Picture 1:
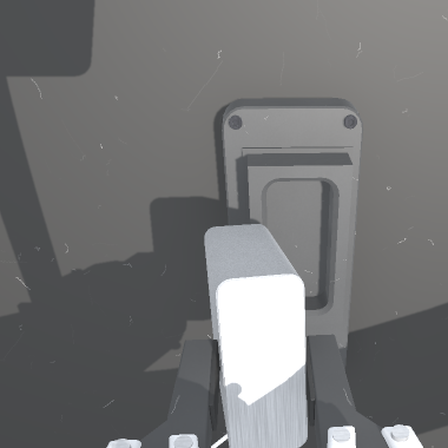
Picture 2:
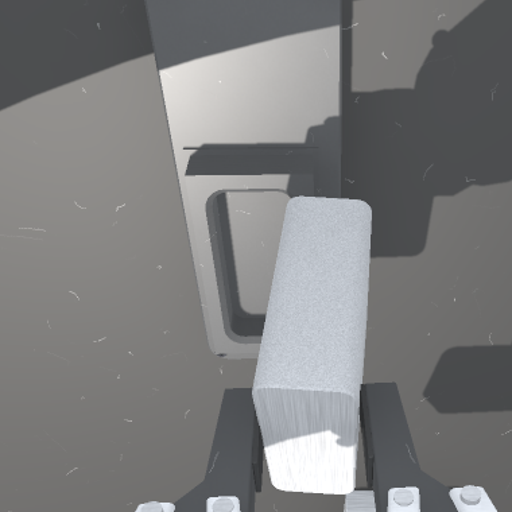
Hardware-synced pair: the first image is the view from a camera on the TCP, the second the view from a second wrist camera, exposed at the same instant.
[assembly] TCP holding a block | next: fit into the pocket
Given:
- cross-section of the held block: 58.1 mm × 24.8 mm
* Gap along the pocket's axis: 15 mm
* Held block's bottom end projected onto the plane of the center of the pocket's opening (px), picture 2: (329, 243)
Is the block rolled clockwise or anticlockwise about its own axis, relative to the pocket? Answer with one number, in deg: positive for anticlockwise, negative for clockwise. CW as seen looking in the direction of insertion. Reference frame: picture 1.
+0.2
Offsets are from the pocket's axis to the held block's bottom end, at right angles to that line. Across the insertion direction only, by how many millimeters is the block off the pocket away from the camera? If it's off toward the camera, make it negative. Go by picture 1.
+11 mm
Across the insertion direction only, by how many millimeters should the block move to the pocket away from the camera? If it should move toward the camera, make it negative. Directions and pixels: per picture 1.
-11 mm
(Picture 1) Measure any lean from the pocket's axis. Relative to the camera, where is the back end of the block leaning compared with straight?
Toward the camera
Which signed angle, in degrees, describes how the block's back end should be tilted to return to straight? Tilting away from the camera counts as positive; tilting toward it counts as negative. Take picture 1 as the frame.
+12.4°
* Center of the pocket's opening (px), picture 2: (259, 273)
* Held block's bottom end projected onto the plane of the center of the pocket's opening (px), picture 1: (241, 278)
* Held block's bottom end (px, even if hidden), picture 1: (241, 297)
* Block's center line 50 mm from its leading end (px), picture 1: (258, 349)
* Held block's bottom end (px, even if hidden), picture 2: (330, 268)
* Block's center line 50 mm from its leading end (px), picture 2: (315, 399)
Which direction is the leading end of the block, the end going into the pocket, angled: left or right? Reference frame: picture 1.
left
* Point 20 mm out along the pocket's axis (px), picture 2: (257, 308)
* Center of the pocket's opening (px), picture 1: (299, 252)
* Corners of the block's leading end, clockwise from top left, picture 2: (287, 195), (370, 200), (365, 326), (299, 321)
